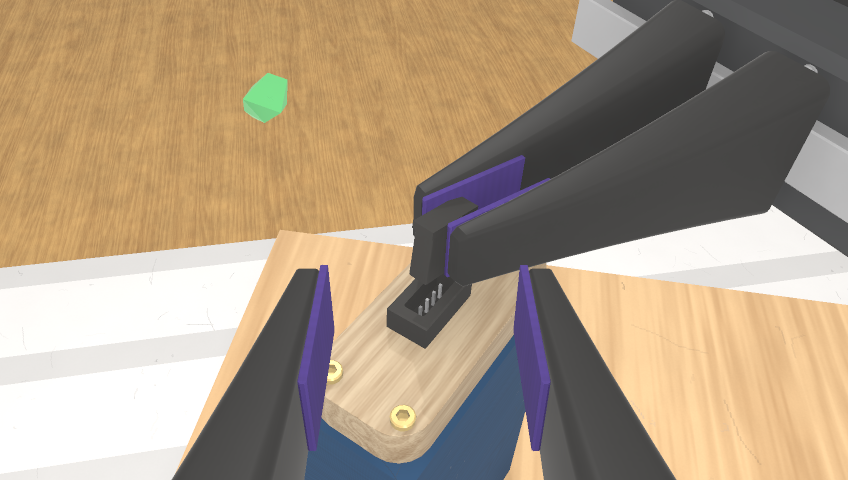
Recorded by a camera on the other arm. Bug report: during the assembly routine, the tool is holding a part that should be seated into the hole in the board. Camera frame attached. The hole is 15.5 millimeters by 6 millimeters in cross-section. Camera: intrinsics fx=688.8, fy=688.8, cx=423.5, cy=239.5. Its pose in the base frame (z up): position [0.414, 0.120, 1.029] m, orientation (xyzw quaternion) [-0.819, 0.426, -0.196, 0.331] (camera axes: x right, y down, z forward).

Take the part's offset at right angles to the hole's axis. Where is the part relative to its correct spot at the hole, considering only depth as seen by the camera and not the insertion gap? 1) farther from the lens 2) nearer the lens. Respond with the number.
1

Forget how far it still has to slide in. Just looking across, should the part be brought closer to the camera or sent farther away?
closer

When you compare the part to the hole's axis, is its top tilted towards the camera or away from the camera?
Away

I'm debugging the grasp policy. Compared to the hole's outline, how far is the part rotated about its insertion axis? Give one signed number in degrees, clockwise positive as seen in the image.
8°

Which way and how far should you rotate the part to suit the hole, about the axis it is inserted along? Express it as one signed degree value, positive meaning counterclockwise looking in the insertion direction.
+8°

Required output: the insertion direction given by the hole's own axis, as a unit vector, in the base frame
[0.00, 0.00, -1.00]

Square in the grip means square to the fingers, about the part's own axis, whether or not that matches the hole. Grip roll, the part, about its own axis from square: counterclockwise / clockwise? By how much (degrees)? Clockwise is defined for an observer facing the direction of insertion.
Counterclockwise, 14°

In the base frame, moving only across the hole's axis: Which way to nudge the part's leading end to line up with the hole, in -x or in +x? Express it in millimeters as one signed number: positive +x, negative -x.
-2.2

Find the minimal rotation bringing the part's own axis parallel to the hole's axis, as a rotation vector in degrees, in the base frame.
[0, -9, 0]

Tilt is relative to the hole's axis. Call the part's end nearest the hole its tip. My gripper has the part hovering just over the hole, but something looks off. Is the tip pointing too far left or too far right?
Too far left.

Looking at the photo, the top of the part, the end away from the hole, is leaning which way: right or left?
right
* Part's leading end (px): x=437, y=267
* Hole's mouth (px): x=430, y=291
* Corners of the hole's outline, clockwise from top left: x=437, y=268, x=457, y=278, x=423, y=316, x=403, y=305
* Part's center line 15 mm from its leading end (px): x=445, y=217
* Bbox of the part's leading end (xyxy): [408, 249, 464, 286]
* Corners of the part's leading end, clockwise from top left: x=408, y=274, x=447, y=249, x=464, y=259, x=425, y=286
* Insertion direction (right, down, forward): [-0.04, 0.71, 0.70]
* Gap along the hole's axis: 7.0 mm
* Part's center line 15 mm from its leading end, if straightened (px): x=440, y=222
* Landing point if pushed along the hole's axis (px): x=435, y=286
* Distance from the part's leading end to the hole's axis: 2.2 mm
